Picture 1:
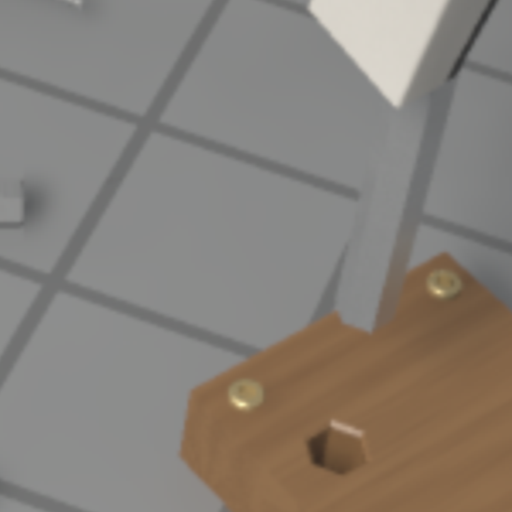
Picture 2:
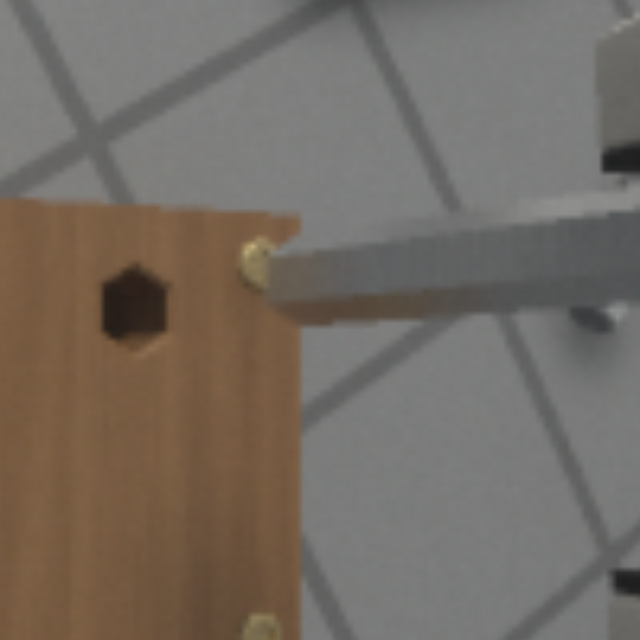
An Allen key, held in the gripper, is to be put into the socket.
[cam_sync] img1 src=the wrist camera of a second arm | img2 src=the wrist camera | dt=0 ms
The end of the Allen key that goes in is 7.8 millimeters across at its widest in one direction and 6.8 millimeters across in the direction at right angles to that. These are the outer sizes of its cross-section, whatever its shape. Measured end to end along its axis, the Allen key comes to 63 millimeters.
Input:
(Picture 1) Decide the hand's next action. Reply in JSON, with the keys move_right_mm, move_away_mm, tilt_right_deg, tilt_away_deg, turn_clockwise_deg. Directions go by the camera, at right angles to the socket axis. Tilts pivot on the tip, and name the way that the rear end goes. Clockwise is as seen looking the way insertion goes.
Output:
{"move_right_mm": 1.0, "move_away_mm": 0.8, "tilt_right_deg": 0, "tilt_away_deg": 0, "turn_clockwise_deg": 1}
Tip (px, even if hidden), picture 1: (363, 312)
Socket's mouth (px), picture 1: (337, 447)
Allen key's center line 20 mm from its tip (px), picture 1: (392, 199)
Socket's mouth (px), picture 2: (137, 311)
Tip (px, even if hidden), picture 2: (295, 281)
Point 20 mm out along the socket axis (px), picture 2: (243, 300)
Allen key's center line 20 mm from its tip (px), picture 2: (437, 266)
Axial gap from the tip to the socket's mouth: 28.0 mm
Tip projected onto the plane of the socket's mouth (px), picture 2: (140, 298)
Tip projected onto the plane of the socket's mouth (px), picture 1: (329, 450)
